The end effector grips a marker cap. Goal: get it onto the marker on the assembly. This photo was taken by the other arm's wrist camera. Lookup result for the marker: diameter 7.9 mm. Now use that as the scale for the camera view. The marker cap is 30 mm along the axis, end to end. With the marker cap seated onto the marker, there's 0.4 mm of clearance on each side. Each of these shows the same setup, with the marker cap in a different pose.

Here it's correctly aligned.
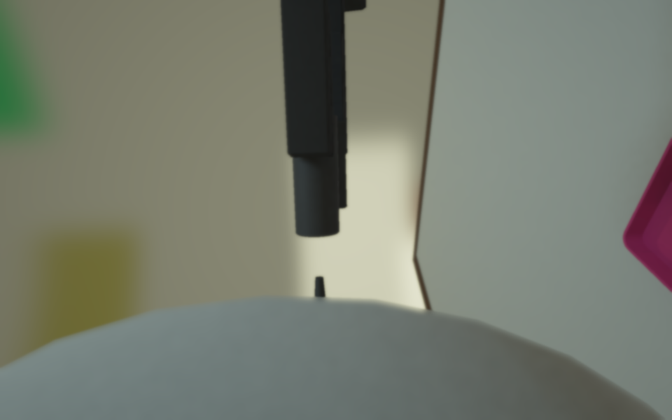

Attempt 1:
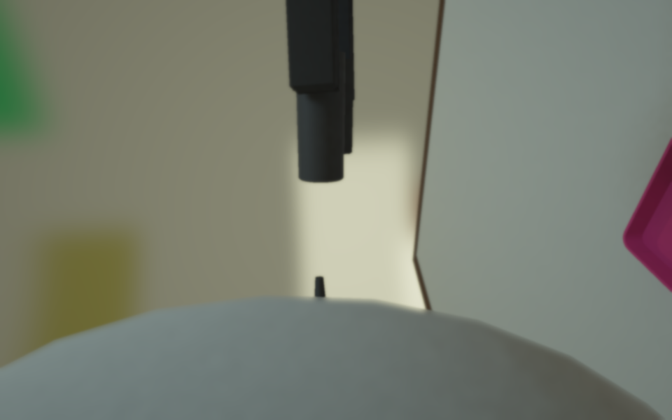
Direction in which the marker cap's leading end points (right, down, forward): [0.00, 0.96, 0.28]

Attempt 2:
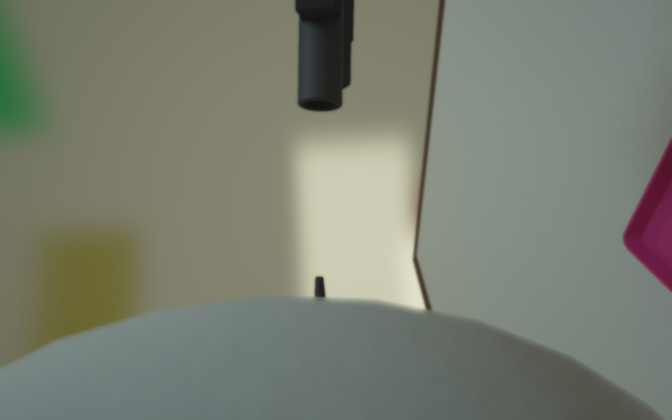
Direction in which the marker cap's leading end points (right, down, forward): [-0.01, 1.00, -0.02]
